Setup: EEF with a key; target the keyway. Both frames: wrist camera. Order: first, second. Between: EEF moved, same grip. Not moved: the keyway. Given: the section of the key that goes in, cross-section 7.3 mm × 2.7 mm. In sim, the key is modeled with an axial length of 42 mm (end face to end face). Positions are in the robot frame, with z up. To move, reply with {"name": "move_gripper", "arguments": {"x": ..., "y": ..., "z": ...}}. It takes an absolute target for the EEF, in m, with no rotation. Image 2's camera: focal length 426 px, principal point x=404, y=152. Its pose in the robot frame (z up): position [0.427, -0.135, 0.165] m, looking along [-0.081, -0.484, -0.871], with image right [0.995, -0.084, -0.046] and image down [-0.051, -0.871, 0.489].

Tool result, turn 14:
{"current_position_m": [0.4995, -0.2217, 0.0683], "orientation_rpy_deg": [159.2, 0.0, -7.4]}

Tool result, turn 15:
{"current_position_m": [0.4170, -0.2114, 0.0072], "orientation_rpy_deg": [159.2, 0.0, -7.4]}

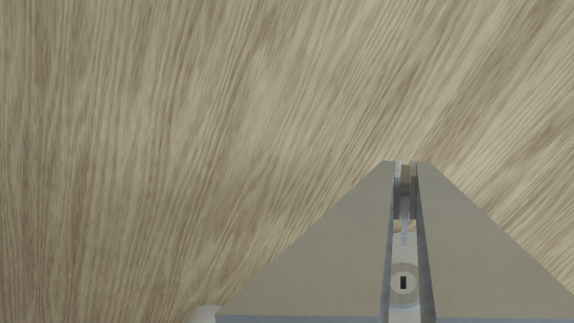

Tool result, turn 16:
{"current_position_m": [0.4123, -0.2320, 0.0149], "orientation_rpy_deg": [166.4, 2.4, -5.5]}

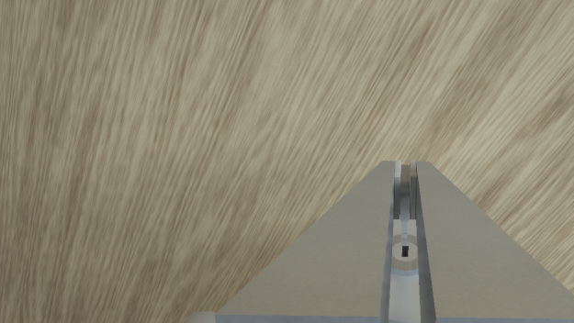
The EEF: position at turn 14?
[0.4995, -0.2217, 0.0683]
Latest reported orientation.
[166.4, 2.4, -5.5]
